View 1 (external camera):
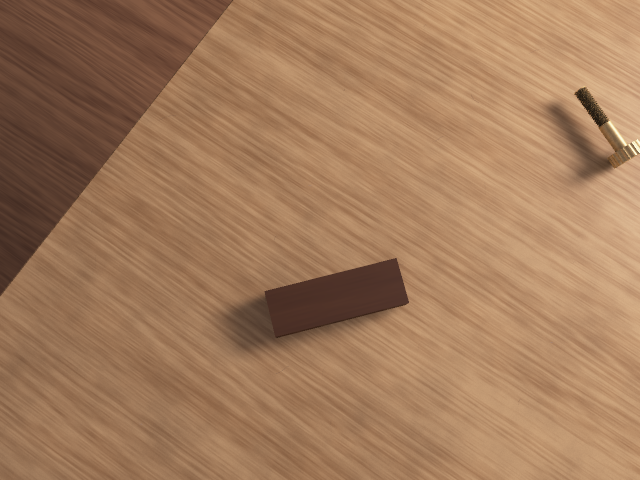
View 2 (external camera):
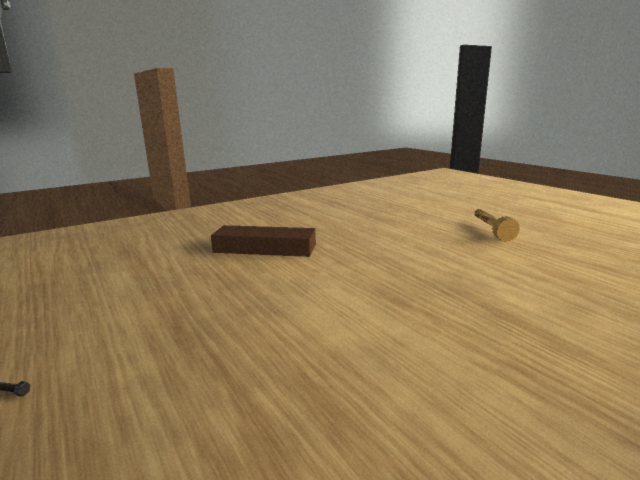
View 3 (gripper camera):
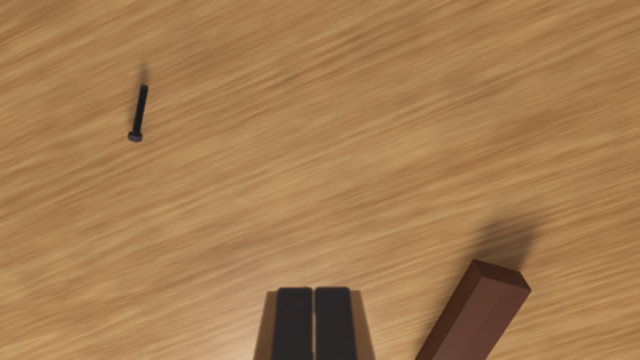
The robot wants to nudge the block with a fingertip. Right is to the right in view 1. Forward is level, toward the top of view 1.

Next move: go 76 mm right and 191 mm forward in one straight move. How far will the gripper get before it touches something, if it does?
All the way
